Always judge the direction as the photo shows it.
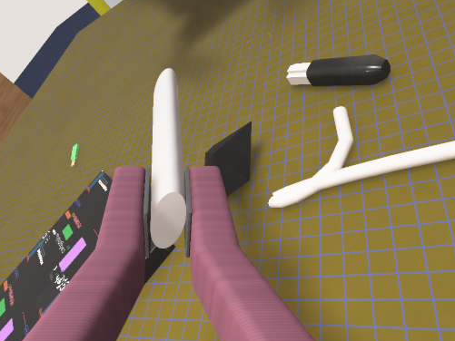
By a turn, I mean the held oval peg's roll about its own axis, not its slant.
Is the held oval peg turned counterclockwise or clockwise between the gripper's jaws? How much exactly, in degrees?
clockwise, 8°
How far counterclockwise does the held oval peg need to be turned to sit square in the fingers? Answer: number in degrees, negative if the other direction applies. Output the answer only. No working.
8
